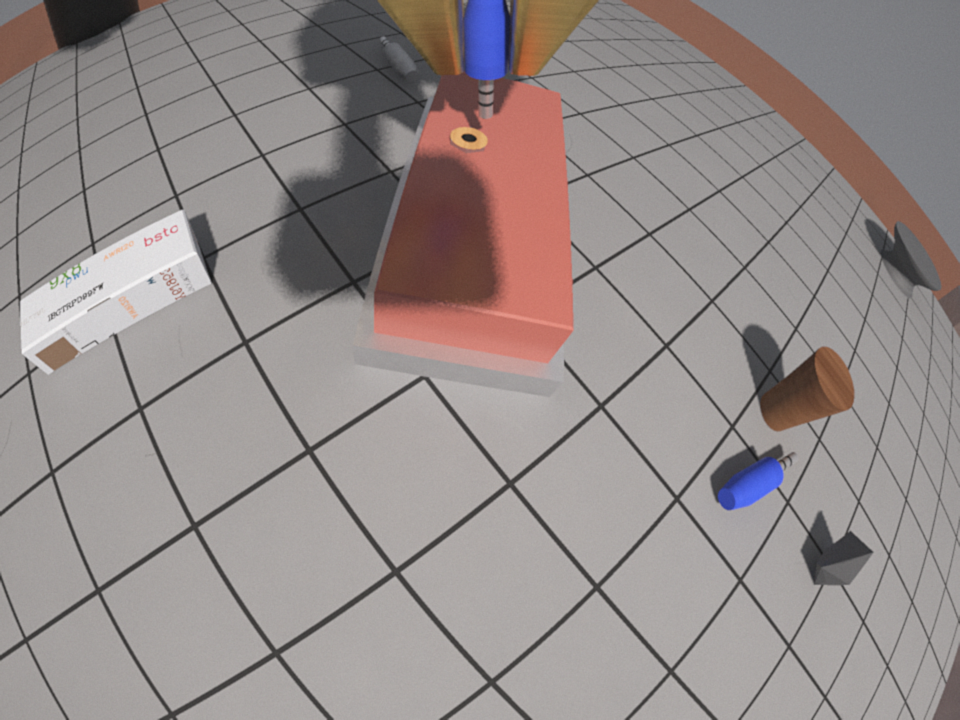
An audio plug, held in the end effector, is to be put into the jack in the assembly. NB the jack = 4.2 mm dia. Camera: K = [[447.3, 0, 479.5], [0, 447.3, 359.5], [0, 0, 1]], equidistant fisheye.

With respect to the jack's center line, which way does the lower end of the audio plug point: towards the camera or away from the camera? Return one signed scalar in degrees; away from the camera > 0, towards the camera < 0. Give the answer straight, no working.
4.8

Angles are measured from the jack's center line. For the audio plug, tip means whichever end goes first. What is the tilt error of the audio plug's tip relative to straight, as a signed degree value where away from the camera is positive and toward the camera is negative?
+4.8°

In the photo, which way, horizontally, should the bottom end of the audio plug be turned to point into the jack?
Left
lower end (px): (485, 116)
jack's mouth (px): (469, 138)
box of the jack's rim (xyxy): [461, 133, 476, 142]
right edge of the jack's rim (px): (476, 139)
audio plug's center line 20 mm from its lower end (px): (486, 47)
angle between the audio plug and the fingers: 6.1 deg
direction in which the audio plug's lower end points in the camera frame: [0.00, 0.39, 0.92]
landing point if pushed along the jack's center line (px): (478, 141)
